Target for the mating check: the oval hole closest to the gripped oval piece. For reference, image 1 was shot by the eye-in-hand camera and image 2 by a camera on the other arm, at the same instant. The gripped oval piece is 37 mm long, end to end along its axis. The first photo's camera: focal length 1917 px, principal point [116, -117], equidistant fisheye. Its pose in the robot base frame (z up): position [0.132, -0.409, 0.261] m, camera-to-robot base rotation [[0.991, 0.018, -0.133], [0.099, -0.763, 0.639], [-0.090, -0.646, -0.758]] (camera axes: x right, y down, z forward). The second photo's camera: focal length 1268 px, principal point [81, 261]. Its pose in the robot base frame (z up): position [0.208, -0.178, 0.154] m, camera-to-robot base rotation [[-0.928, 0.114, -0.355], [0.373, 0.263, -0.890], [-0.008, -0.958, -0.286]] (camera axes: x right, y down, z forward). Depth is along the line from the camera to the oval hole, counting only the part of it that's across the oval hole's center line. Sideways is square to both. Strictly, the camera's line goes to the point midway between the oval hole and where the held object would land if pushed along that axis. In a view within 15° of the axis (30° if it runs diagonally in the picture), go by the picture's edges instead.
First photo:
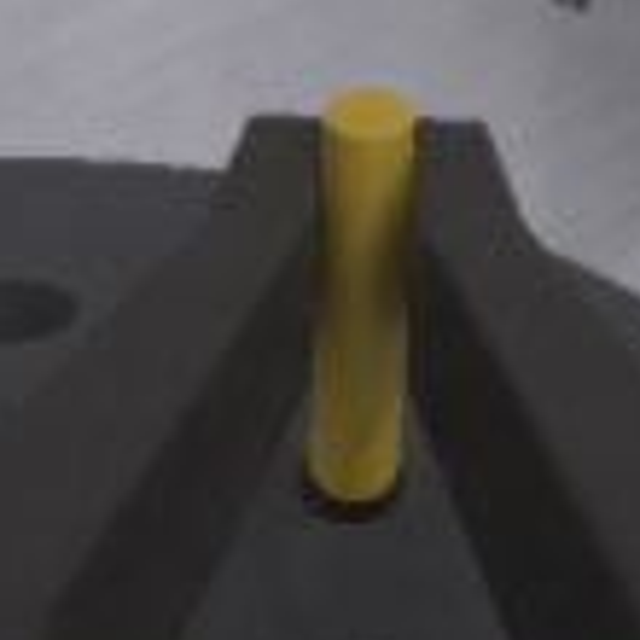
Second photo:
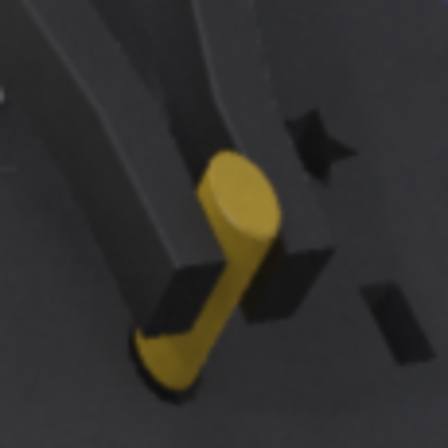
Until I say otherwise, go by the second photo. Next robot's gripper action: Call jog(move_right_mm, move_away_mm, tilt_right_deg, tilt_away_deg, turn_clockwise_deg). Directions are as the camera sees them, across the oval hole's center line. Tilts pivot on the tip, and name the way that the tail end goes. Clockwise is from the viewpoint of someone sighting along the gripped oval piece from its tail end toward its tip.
jog(0.6, -0.1, 0, 0, 0)

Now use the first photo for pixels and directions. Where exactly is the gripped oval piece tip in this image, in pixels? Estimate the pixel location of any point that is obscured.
[354, 468]

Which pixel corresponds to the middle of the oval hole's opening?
[349, 482]

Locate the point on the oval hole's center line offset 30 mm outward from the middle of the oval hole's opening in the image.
[360, 195]

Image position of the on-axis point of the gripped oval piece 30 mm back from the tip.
[365, 178]

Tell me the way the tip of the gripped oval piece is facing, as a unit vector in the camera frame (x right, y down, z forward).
[0.01, 0.98, 0.20]

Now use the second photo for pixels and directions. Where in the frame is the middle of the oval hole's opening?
[164, 358]

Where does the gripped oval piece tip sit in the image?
[164, 349]

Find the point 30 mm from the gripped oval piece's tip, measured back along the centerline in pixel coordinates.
[228, 225]

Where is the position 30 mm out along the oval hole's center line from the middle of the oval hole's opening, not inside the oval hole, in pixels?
[228, 236]

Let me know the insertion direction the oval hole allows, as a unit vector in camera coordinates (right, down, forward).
[-0.23, 0.59, 0.78]

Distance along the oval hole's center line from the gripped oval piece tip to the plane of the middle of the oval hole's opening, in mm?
1.9 mm

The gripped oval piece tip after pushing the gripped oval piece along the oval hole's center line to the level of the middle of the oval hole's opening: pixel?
[161, 356]

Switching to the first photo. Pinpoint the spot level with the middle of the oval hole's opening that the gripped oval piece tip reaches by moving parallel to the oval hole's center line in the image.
[353, 485]
